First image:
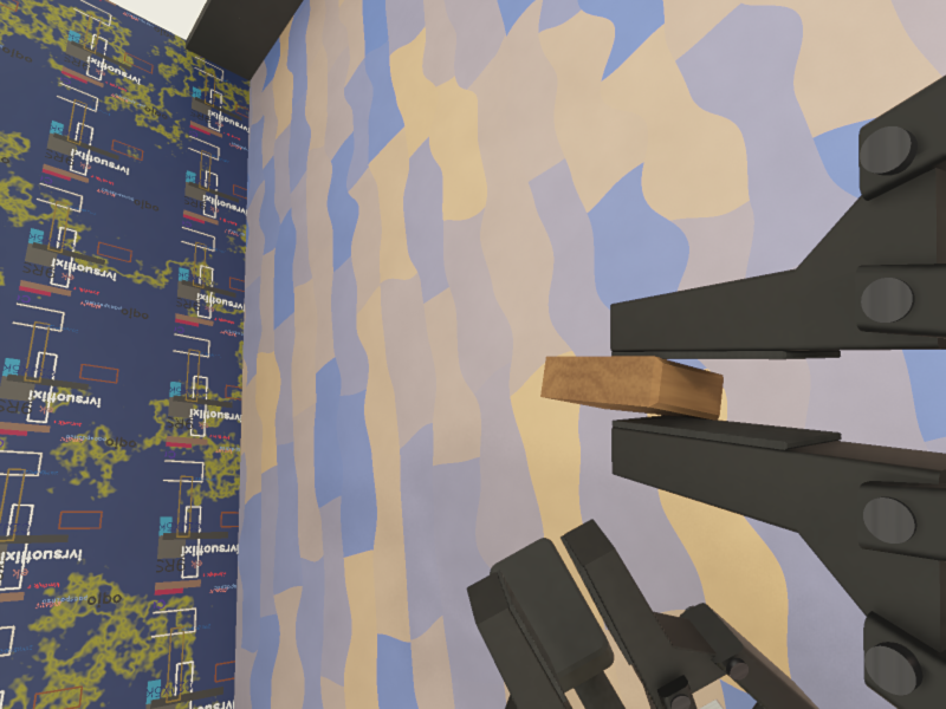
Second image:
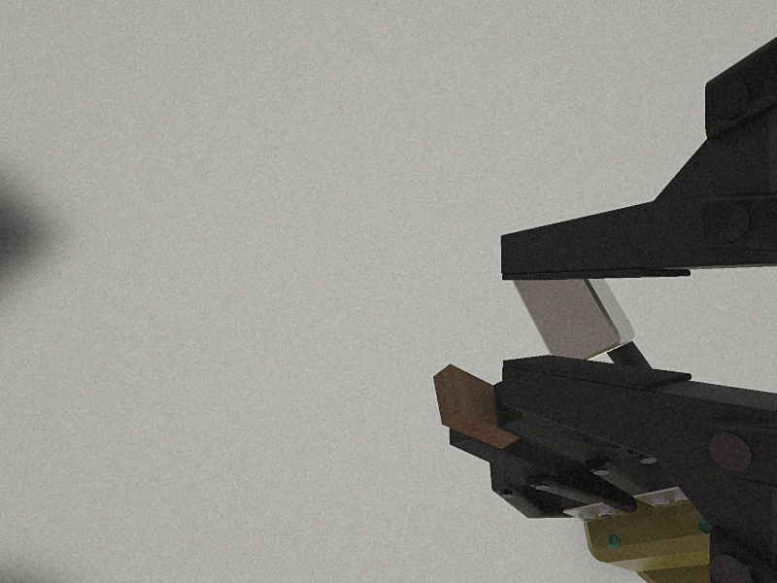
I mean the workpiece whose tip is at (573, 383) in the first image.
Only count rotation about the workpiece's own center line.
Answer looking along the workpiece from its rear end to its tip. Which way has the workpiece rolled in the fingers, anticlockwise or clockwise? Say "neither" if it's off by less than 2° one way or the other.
clockwise
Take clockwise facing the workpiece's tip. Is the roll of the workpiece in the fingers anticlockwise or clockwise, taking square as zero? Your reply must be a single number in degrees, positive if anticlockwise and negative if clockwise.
+11
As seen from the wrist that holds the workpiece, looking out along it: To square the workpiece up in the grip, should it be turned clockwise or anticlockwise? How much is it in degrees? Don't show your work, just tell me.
anticlockwise, 11°
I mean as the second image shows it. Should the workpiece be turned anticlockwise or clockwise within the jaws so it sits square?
clockwise
